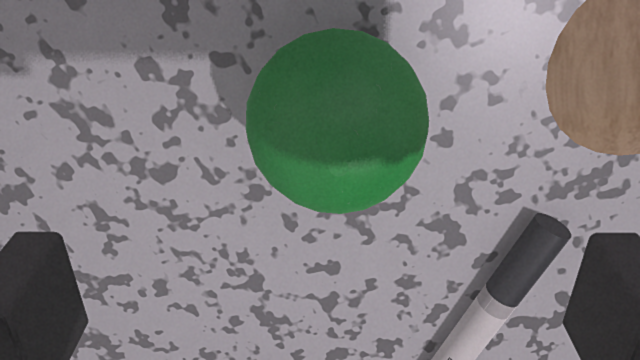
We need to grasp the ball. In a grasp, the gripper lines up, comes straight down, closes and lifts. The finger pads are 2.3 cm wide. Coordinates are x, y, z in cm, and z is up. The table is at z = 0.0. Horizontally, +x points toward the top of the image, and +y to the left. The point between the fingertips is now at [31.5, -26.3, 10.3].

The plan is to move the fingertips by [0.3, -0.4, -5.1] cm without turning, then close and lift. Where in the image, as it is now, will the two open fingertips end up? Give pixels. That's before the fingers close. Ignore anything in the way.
[159, 151] and [522, 151]

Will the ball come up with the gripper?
No.

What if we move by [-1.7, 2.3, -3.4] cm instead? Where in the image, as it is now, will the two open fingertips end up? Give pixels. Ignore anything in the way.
[57, 243] and [429, 243]

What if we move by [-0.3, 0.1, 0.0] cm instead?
[76, 291] and [565, 292]

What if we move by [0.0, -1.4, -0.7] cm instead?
[152, 259] and [625, 259]

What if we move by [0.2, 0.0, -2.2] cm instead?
[110, 213] and [540, 214]
